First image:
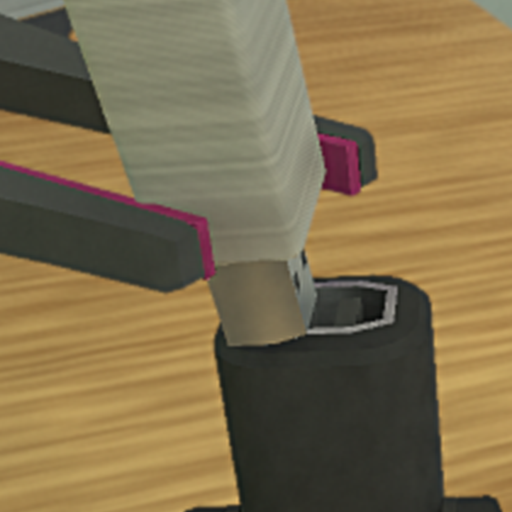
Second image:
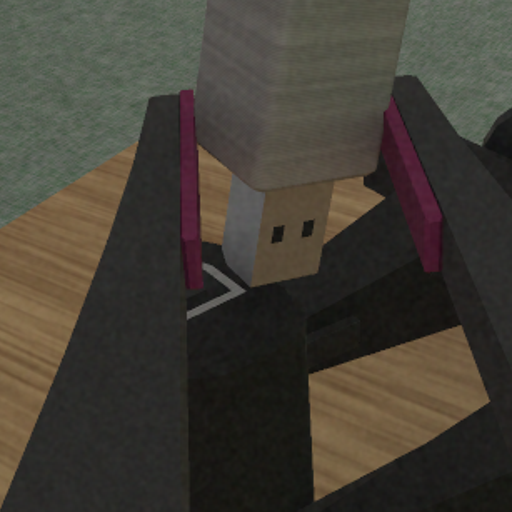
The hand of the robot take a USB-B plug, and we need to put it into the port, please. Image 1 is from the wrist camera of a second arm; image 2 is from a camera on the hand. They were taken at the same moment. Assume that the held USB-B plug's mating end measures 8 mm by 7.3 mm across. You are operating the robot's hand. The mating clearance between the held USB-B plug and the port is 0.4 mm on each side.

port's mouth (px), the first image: [346, 306]
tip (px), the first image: [275, 317]
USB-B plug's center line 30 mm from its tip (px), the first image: [193, 38]
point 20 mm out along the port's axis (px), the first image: [327, 123]
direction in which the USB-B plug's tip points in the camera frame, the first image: [0.10, 0.79, 0.60]
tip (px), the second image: [263, 263]
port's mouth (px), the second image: [174, 289]
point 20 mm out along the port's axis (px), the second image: [155, 115]
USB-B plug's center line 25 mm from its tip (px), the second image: [302, 29]
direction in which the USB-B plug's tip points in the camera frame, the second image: [-0.10, 0.92, 0.38]
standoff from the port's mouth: 3.0 mm
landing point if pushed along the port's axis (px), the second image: [265, 288]
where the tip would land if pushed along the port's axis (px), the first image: [279, 345]
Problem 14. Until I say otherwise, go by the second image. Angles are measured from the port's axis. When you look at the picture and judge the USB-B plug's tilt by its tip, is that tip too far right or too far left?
The tip is too far left.
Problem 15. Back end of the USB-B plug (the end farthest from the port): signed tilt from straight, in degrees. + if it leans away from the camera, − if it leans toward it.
2.5°
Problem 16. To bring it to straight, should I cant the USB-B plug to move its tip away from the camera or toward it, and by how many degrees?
Tip away from the camera, 2.5°
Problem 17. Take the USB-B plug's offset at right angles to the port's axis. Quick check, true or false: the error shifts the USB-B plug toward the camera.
True
